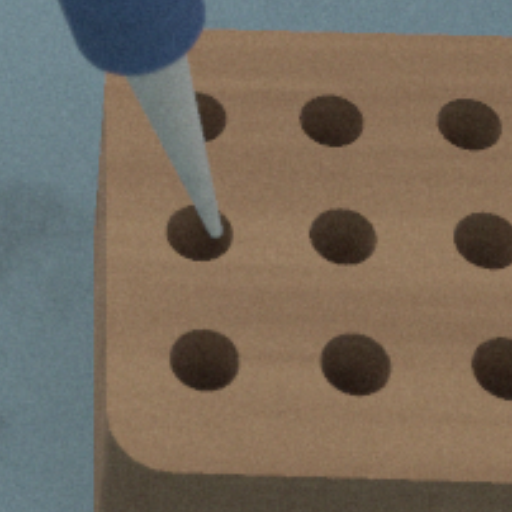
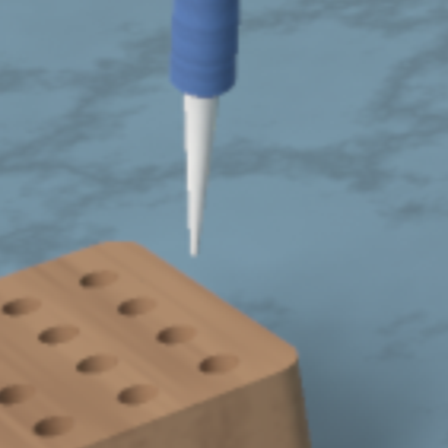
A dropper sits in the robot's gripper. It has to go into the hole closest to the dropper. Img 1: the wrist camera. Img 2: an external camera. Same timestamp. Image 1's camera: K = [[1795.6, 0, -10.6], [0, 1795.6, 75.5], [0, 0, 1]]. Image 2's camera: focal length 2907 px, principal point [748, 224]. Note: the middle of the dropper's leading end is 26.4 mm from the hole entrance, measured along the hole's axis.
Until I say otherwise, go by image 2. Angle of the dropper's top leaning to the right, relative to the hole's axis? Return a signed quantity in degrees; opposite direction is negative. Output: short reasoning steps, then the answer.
Tip at [194, 253]
50 mm back along its center line: [204, 43]
If it were straight, that would be at [156, 22]
The difference has a component of 44.0 px to the right
At about 5.26 px/mm, that's 44.0 / 5.26 = 8.4 mm
Its top leans asin(8.4 / 50) = 10° that way, so its tip points to the left
=> 10

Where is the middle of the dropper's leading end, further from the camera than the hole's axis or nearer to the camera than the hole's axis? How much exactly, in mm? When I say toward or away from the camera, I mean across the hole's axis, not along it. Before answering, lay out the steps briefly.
Image 2: tip at [194, 253], hole at [218, 364]
Image 1: tip at [215, 231], hole at [204, 359]
Let g be the gap along the axis, d the offset away from image 2's camera, and s the offset to the right in image 2
s ≈ -1.2 mm
In image 2 it looks 22.8 mm out along the axis: 0.89 g + 0.45 d = 22.8
In image 1 it looks -1.3 mm across the axis (right is positive): 0.97 d - 0.22 s = -1.3
Solving: g = 26.4 mm, d = -1.6 mm
=> Nearer, 1.6 mm

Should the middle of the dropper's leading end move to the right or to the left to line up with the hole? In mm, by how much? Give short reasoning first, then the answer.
Tip at [194, 253], hole at [218, 364]
Gap along the axis ≈ 26.4 mm
Pushed straight in, it lands at [213, 368]
Its miss has a component of 6.1 px to the left
Scale that way ≈ 4.94 px/mm
Offset = 6.1 / 4.94 = 1.2 mm
=> Right, 1.2 mm

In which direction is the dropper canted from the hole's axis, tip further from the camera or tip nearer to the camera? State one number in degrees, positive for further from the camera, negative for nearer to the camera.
12

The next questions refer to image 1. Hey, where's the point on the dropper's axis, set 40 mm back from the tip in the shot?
[143, 31]

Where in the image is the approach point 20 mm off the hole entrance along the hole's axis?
[220, 275]

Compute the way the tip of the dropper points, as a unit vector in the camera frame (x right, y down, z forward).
[0.27, 0.54, 0.80]

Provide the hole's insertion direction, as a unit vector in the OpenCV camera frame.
[0.01, 0.61, 0.79]

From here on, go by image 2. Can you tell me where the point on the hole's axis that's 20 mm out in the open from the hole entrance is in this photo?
[204, 277]

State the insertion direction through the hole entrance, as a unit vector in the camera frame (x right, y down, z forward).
[0.07, 0.90, 0.43]

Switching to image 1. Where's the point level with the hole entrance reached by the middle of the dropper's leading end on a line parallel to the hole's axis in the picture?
[196, 346]

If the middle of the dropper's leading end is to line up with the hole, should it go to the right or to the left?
Right

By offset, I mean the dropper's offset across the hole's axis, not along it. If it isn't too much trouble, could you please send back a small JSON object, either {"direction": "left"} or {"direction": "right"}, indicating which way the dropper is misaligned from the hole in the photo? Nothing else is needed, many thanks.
{"direction": "left"}
